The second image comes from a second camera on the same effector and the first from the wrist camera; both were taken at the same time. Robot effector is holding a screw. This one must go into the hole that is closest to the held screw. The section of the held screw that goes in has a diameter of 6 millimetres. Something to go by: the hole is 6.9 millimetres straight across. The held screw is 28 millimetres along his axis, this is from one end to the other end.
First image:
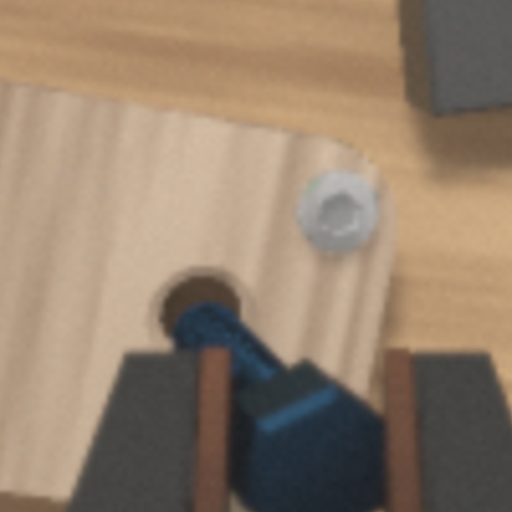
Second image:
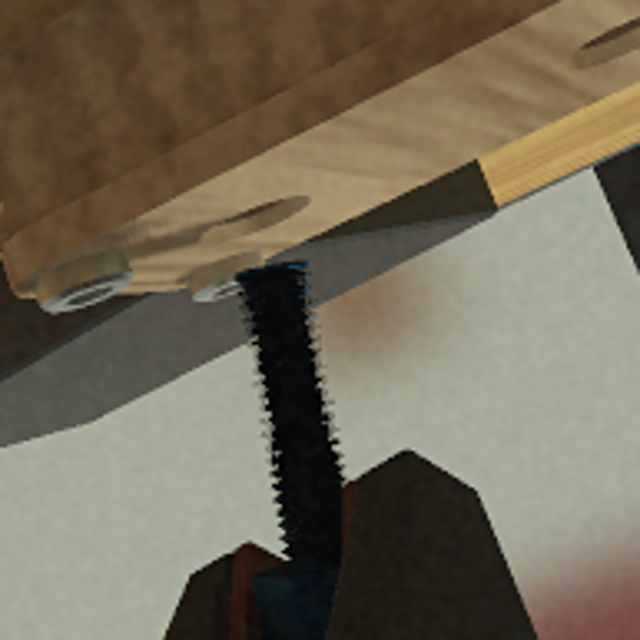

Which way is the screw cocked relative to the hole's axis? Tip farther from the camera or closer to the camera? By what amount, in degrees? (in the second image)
Closer, 5 degrees
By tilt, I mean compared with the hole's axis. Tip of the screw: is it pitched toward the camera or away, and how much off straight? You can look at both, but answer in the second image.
Toward, 5°
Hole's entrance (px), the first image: [202, 320]
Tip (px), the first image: [206, 336]
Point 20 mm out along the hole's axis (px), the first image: [219, 395]
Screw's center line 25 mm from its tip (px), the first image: [308, 453]
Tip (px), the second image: [270, 267]
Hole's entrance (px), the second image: [255, 220]
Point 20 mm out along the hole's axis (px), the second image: [352, 470]
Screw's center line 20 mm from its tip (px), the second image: [318, 534]
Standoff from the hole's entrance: 3.8 mm
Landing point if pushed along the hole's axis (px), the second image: [252, 220]
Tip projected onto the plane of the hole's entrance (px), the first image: [203, 323]
